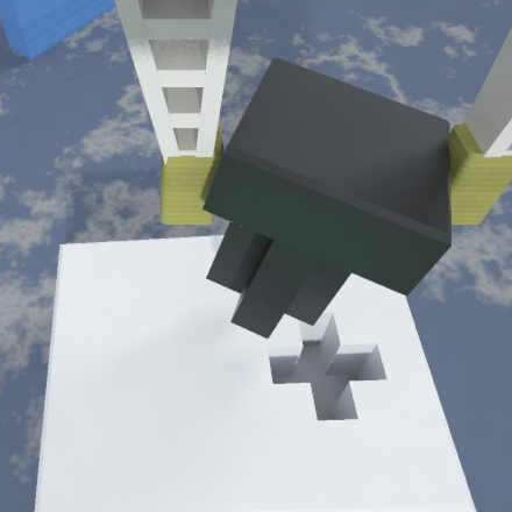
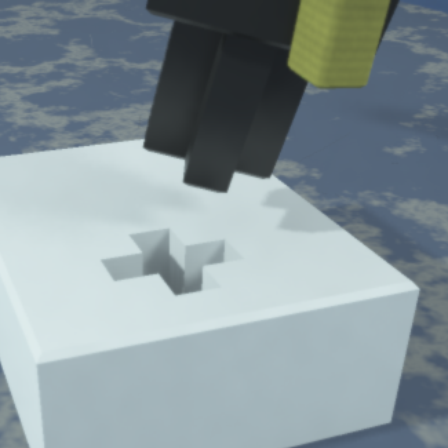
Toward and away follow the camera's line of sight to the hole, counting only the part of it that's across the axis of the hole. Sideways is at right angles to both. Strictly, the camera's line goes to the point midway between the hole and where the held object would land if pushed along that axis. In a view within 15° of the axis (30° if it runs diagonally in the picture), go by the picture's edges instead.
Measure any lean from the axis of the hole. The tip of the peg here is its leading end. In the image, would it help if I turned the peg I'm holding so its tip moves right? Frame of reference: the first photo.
Yes

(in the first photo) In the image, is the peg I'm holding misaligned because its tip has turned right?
No

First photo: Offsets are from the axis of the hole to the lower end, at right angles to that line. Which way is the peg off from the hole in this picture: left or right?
left

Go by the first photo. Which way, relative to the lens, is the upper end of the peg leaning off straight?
Away from the lens

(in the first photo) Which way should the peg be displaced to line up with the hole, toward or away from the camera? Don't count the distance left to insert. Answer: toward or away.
toward

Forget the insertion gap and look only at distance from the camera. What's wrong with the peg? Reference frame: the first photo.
Too far from the camera.

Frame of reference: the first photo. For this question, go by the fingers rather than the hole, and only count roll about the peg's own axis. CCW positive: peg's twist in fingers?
-23°

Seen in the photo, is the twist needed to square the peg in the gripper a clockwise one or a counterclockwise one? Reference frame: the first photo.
It's a counterclockwise twist.

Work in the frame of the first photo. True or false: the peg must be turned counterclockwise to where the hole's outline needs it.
True
